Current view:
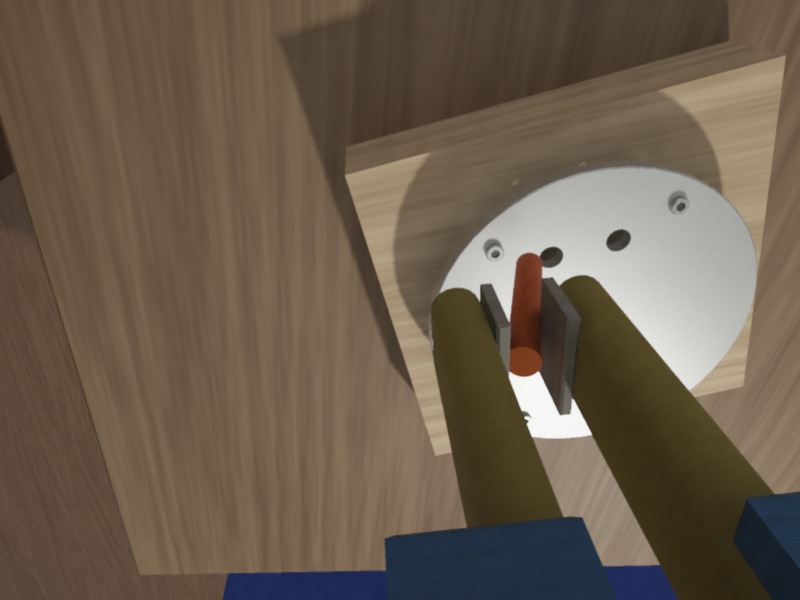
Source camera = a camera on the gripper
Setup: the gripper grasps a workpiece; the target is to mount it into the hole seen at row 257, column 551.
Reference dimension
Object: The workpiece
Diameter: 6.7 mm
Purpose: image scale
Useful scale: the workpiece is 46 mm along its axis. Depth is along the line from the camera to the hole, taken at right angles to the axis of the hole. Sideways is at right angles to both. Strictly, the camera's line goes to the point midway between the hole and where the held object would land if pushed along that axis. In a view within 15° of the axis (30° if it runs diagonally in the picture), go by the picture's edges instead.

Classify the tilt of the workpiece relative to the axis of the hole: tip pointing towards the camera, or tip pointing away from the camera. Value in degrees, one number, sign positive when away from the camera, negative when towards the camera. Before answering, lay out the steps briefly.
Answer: Tip at (529, 264)
30 mm back along its center line: (525, 320)
If it were straight, that would be at (567, 334)
The difference has a component of 26.7 px towards the camera
At about 3.71 px/mm, that's 26.7 / 3.71 = 7.2 mm
Its back end leans asin(7.2 / 30) = 14° that way, so its tip points away from the camera
Final answer: +14

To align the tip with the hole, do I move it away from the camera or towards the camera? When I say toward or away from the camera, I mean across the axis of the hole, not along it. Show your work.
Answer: Tip at (529, 264), hole at (551, 257)
Gap along the axis ≈ 11.5 mm
Pushed straight in, it lands at (518, 244)
Its miss has a component of 28.0 px towards the camera
Scale that way ≈ 3.04 px/mm
Offset = 28.0 / 3.04 = 9.2 mm
Final answer: away

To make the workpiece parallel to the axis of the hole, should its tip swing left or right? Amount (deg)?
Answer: left, 11°
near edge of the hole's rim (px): (546, 248)
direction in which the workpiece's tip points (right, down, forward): [0.23, -0.45, 0.86]
